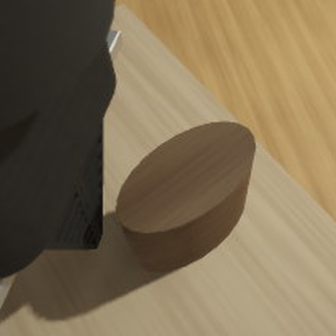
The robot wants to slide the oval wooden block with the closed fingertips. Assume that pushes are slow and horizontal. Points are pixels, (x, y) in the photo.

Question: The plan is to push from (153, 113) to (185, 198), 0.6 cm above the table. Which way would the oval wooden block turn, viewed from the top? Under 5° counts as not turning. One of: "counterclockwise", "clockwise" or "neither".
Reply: neither
